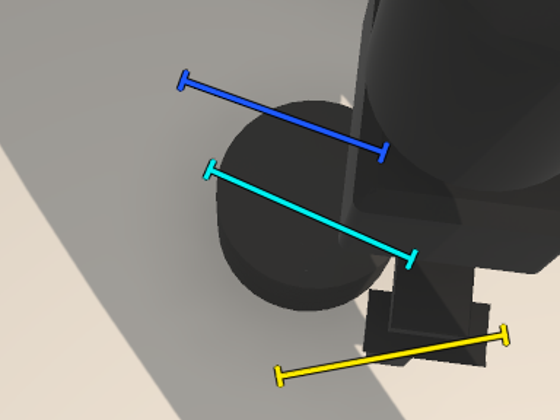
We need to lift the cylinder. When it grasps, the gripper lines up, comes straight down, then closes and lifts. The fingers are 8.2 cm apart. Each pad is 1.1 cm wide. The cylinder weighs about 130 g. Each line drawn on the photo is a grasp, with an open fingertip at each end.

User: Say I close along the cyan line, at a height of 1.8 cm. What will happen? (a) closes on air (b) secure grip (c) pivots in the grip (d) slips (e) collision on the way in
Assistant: b
